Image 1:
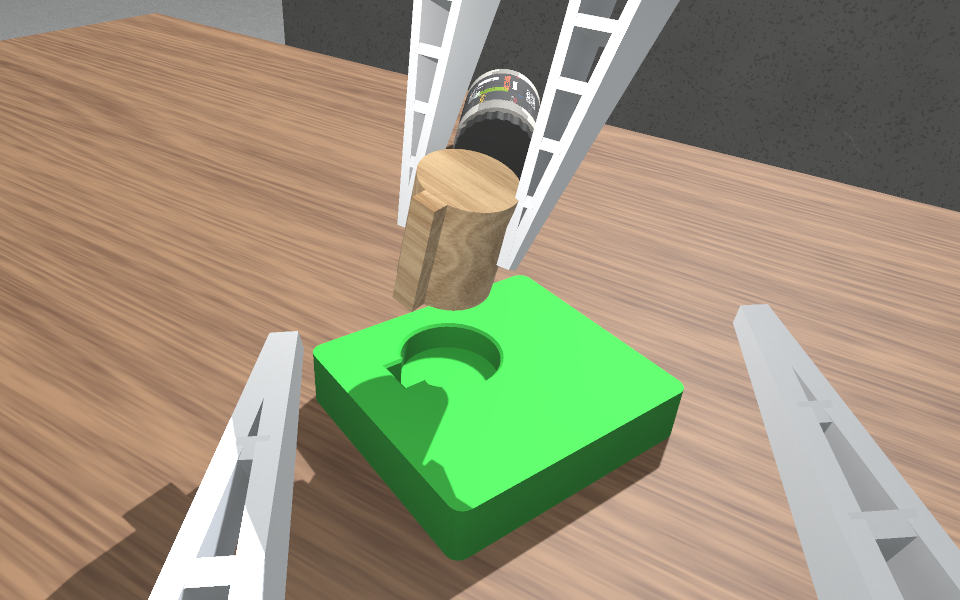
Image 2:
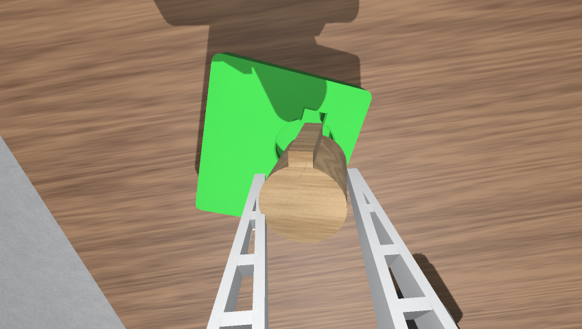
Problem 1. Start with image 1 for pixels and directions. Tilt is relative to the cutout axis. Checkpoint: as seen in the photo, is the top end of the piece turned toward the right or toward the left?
right
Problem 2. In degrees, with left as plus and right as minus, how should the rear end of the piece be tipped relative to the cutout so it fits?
+9°
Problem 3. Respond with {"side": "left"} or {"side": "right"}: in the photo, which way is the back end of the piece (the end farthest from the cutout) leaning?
{"side": "right"}
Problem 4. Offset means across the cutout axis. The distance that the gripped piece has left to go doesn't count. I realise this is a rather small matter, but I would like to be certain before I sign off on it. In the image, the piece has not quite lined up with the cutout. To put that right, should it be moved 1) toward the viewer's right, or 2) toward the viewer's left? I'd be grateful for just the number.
1
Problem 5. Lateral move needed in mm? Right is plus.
3 mm
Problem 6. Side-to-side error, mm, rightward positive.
-3 mm
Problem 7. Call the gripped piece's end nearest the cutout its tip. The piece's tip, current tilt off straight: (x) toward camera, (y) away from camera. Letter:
y
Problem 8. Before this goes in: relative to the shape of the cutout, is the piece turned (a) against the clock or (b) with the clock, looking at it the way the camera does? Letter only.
a
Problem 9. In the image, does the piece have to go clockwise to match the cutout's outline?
Yes.
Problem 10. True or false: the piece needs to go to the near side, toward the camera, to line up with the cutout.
False
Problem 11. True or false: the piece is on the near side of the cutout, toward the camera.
True
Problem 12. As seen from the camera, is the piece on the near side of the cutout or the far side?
near
